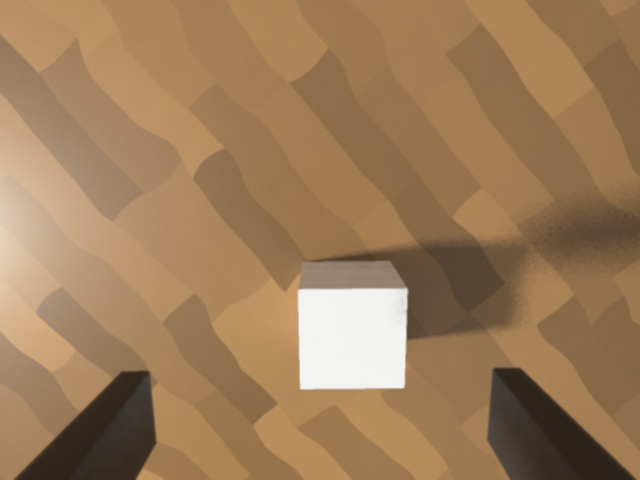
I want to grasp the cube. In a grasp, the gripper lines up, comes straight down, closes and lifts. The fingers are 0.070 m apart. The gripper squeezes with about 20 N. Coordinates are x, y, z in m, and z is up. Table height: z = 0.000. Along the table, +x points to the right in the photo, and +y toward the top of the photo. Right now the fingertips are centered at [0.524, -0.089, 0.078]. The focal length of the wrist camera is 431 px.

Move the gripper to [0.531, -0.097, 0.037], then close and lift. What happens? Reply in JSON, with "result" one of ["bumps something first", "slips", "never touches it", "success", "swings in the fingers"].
{"result": "never touches it"}
